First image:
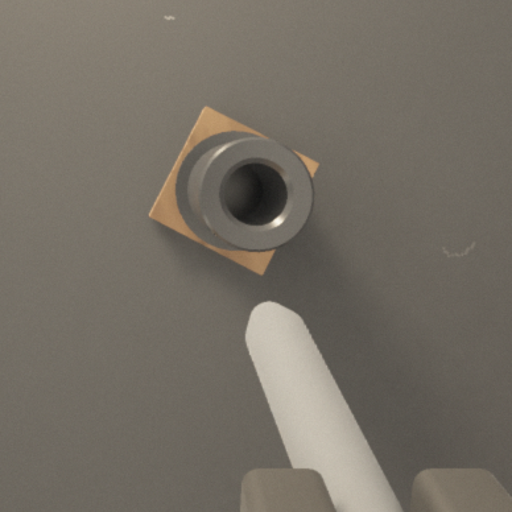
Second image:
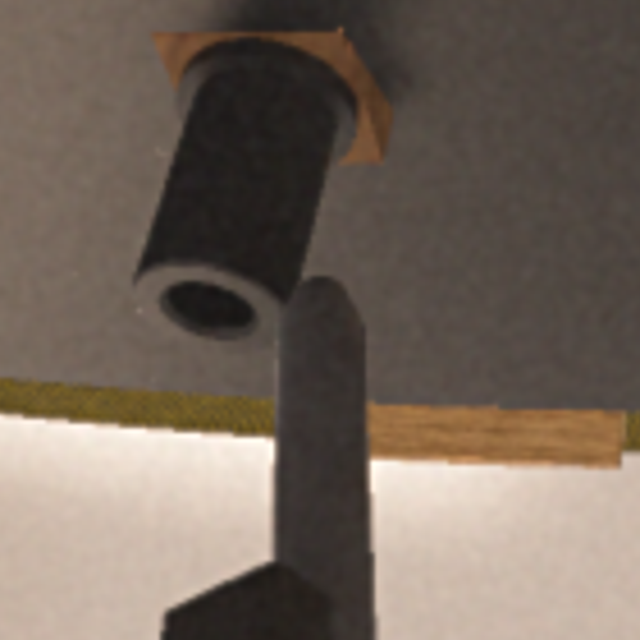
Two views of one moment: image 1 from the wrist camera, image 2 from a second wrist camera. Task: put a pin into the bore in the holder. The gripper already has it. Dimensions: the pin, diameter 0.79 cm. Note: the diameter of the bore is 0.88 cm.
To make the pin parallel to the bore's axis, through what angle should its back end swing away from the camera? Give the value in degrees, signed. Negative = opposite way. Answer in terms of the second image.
17
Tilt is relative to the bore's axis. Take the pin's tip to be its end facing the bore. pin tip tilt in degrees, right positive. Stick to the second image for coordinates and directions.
-9
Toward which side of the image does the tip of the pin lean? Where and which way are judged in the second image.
Left
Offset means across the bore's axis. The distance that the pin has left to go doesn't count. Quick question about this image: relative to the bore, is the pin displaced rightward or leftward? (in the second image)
It's displaced rightward.
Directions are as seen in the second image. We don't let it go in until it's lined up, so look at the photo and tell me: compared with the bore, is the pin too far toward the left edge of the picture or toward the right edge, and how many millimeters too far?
Toward the right edge, 9.8 mm
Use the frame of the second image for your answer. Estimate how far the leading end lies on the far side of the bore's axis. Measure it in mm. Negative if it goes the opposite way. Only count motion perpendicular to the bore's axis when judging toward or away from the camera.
-13.2
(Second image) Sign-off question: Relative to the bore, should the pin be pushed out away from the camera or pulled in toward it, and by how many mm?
Out away from the camera, 13.2 mm
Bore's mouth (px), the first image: (256, 194)
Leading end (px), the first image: (268, 318)
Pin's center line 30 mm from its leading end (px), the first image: (331, 459)
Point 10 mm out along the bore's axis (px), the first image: (267, 196)
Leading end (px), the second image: (320, 295)
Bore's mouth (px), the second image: (208, 311)
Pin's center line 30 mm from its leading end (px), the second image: (322, 551)
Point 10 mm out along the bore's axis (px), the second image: (184, 397)
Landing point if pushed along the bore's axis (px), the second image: (327, 266)
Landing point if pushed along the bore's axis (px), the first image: (264, 314)
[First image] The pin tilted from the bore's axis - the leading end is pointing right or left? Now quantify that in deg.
Left, 4°
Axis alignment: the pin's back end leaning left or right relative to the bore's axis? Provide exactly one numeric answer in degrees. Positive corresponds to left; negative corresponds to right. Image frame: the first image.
-4
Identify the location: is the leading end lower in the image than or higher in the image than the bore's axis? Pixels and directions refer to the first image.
Lower
